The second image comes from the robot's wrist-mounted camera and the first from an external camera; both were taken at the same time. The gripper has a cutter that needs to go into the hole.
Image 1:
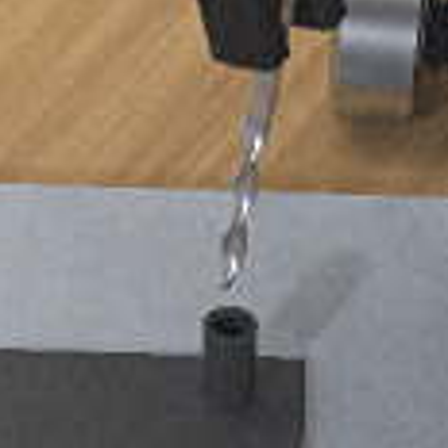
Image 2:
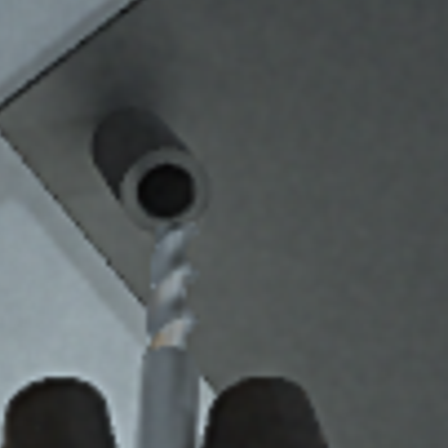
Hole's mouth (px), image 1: [230, 324]
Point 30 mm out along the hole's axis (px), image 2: [245, 297]
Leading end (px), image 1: [225, 284]

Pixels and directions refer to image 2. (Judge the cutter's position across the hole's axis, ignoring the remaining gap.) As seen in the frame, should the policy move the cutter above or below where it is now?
Above

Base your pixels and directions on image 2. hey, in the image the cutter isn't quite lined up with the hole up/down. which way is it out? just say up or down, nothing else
down
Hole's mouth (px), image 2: [166, 192]
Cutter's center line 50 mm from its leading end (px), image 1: [277, 23]
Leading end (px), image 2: [176, 232]

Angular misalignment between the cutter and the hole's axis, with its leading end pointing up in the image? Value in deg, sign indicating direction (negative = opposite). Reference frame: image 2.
1
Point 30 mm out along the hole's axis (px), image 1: [233, 192]
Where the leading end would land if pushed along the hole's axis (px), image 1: [224, 318]

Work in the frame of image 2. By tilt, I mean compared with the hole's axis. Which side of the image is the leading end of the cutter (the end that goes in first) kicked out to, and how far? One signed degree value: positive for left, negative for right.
-14°

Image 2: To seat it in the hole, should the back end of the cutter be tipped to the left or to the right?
right
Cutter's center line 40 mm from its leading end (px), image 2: [167, 406]
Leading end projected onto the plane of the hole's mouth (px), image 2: [159, 207]
